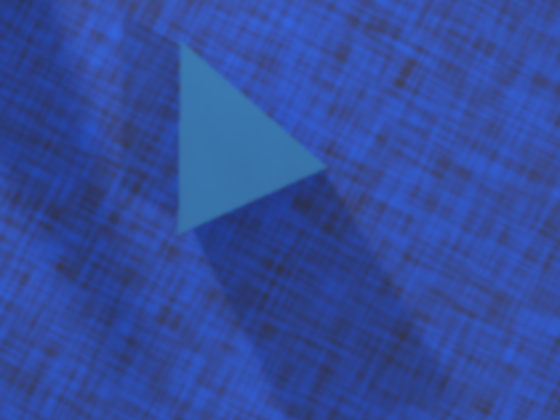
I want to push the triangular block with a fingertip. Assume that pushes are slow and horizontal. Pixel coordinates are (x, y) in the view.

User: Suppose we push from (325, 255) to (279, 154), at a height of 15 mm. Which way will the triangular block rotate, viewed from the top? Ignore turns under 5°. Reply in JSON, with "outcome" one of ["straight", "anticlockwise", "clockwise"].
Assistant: {"outcome": "anticlockwise"}
